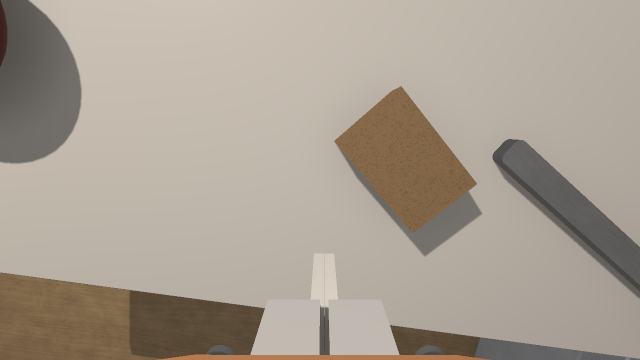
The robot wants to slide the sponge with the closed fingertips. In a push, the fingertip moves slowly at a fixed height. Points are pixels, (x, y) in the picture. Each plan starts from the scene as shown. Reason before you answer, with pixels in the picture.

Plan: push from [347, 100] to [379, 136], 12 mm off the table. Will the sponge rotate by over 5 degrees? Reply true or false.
Center of mass: [402, 161]
Looking along the push, its line passes 1 mm left of the center of mass.
That leaves almost no lever to turn it.
Answer: false

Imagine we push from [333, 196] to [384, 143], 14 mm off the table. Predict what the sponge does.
Center of mass: [402, 161]
Looking along the push, its line passes 22 mm left of the center of mass.
Pushing on the left turns it clockwise.
Answer: It slides, and turns clockwise by about 30° (seen from above).

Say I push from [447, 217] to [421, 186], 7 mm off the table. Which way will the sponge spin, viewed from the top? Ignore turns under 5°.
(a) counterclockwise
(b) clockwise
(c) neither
Center of mass: [402, 161]
The line of the push goes through the center of mass.
That leaves almost no lever to turn it.
Answer: c

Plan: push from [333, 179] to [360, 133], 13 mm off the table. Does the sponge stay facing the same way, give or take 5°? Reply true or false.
Center of mass: [402, 161]
Looking along the push, its line passes 42 mm left of the center of mass.
Pushing on the left turns it clockwise.
Answer: false

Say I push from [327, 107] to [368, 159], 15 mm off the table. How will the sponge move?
Center of mass: [402, 161]
Looking along the push, its line passes 21 mm right of the center of mass.
Pushing on the right turns it counterclockwise.
Answer: It slides, and turns counterclockwise by about 15° (seen from above).
